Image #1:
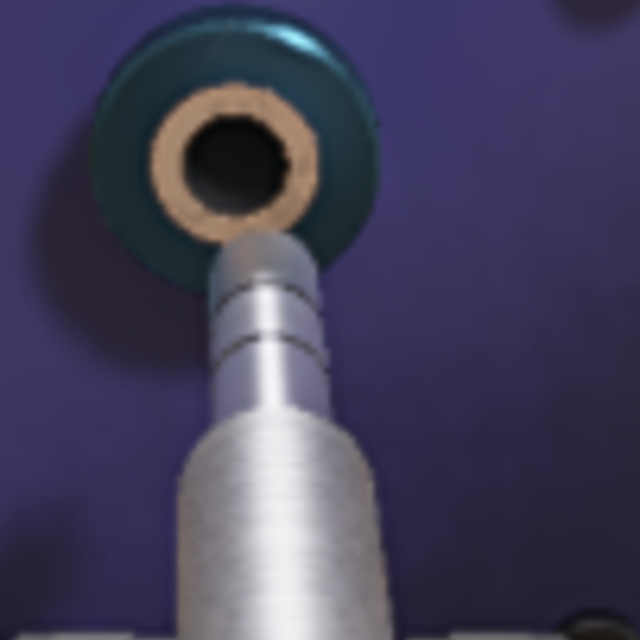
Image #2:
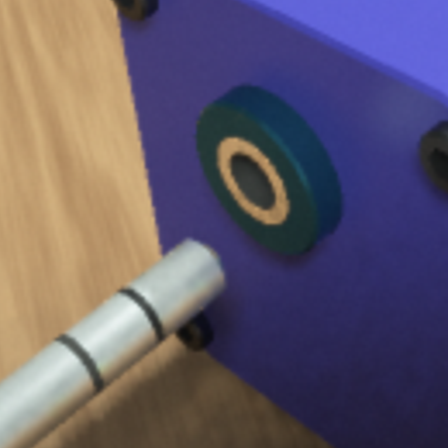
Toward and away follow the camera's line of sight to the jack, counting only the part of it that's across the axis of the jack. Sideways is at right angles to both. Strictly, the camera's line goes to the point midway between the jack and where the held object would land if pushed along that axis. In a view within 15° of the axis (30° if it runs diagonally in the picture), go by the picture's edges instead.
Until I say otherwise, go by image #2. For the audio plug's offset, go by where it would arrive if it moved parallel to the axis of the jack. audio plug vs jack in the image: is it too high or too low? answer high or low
low
